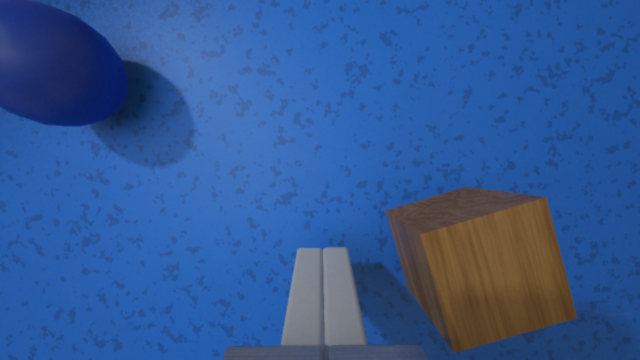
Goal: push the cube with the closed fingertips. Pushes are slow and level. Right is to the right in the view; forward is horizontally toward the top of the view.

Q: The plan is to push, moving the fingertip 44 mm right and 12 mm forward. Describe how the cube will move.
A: It slides, and turns clockwise by about 20° (seen from above).

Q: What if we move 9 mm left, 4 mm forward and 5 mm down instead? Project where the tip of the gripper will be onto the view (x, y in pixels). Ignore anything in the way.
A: [302, 249]
